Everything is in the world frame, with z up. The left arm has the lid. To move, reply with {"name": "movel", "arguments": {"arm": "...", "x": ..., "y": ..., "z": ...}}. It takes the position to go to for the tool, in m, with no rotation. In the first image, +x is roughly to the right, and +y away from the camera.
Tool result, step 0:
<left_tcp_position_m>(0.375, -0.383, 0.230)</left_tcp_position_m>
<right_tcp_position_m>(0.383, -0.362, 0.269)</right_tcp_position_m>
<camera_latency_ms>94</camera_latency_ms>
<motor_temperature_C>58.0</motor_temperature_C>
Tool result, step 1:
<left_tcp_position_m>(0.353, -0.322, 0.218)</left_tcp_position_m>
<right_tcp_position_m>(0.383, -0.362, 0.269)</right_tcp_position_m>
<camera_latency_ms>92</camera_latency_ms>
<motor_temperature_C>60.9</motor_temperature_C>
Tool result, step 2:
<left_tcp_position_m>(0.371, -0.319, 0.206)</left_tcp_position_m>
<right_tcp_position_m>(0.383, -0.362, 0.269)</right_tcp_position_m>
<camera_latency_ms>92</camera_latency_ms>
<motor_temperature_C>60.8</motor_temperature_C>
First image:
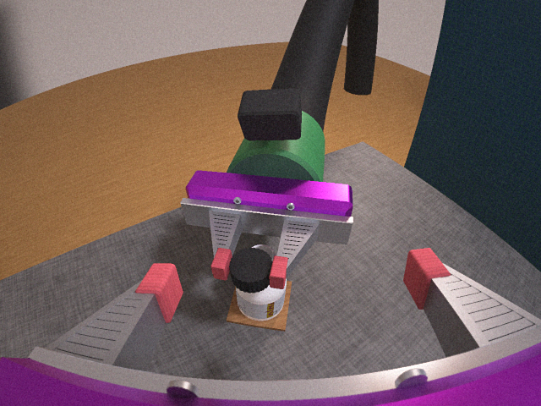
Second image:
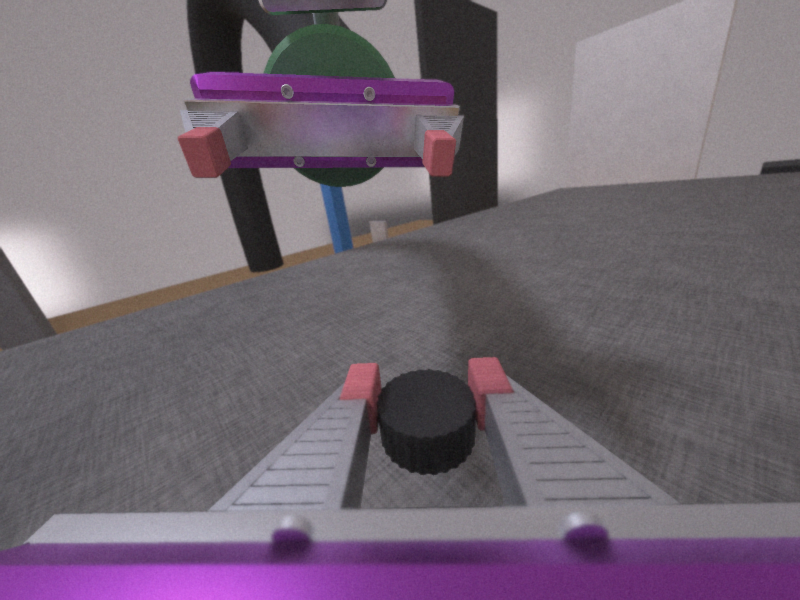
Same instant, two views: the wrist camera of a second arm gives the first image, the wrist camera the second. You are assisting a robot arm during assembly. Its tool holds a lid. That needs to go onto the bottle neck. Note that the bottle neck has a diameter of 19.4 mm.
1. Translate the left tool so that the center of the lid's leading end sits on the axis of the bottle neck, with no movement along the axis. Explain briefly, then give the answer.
Now at (0.371, -0.319, 0.206)
Move by (0.008, 0.023, 0.000)
x: 0.371 + 0.008 = 0.379
y: -0.319 + 0.023 = -0.296
z: 0.206 + 0.000 = 0.206
Final answer: {"name": "movel", "arguments": {"arm": "left", "x": 0.379, "y": -0.296, "z": 0.206}}

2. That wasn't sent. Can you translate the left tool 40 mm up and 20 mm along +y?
{"name": "movel", "arguments": {"arm": "left", "x": 0.371, "y": -0.299, "z": 0.246}}
